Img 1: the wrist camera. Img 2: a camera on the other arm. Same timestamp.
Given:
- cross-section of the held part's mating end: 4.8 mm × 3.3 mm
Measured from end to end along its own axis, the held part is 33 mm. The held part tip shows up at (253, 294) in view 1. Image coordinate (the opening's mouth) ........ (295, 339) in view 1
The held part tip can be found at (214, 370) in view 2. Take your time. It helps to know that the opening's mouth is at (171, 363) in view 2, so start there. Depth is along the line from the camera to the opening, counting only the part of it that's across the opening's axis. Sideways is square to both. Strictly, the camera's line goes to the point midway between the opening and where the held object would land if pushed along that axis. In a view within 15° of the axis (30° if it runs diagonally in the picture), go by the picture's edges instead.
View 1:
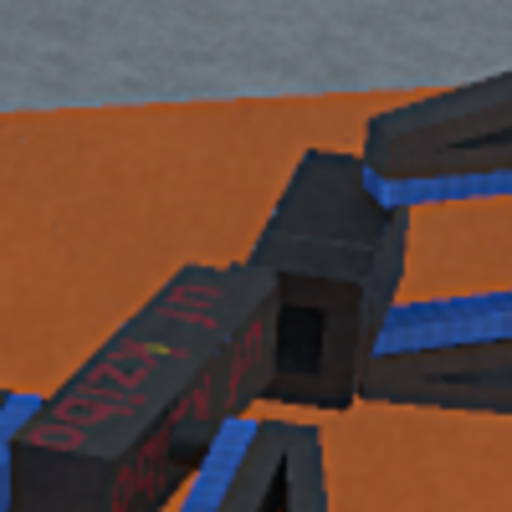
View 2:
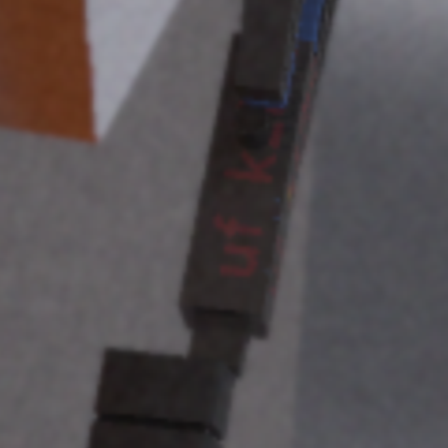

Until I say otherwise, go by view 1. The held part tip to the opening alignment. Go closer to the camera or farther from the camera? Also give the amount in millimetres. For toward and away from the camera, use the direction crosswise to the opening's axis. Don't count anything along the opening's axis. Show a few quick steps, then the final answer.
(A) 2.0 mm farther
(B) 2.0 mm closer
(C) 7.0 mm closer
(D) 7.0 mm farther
View 1: leading end at (253, 294), opening at (295, 339)
View 2: leading end at (214, 370), opening at (171, 363)
Let g be the gap along the axis, d the offset away from view 1's camera, and s the offset to the right in view 1
s ≈ -4.1 mm
In view 1 it looks -1.7 mm out along the axis: 0.46 g + 0.89 d + 0.02 s = -1.7
In view 2 it looks -0.1 mm out along the axis: 0.98 g - 0.09 d + 0.15 s = -0.1
Solving: g = 0.3 mm, d = -2.0 mm
=> A
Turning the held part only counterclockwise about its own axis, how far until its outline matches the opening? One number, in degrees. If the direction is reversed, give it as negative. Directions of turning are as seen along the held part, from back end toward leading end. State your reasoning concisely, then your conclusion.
Across its leading end, its midline runs from (231, 290) to (275, 298)
Matched to the opening, that would run from (231, 290) to (275, 299)
So it's rolled about 1° counterclockwise
=> -1
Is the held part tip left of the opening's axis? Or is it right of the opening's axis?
left
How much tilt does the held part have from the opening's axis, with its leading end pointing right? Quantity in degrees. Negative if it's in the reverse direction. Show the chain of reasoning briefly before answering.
Leading end at (253, 294)
30 mm back along its center line: (79, 483)
If it were straight, that would be at (149, 495)
The difference has a component of 68.9 px left
At about 16.51 px/mm, that's 68.9 / 16.51 = 4.2 mm
Its back end leans asin(4.2 / 30) = 8° that way, so its leading end points right
=> 8
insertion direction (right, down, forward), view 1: [0.00, -0.31, 0.95]
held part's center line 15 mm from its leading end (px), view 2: (243, 220)
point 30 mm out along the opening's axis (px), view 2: (224, 49)
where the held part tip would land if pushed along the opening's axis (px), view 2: (213, 374)
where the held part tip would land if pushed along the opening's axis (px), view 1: (254, 292)
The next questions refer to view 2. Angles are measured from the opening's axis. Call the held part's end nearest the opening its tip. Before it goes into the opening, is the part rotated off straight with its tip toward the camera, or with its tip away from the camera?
It's rotated with its tip toward the camera.
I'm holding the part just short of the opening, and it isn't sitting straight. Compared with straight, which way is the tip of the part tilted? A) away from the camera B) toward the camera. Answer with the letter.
B
